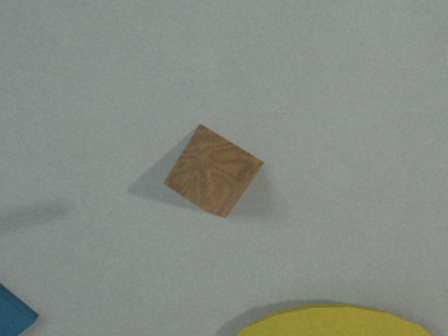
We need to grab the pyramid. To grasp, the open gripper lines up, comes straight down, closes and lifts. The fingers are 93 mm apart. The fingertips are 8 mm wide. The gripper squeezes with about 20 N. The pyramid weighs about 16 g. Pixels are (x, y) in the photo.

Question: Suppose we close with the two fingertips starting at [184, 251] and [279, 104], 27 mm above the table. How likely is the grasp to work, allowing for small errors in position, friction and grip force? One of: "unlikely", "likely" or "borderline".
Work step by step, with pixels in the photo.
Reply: Way in: clear.
The fingers overlap it by 15 mm from their tips.
Width at the pads: 17 mm
Once gripped, the pads press on it about 25° from head-on.
Weight: about 16 g
Center of mass: [211, 181], 5 mm horizontally from the middle of where it's gripped
The pads can hold that.
Answer: likely
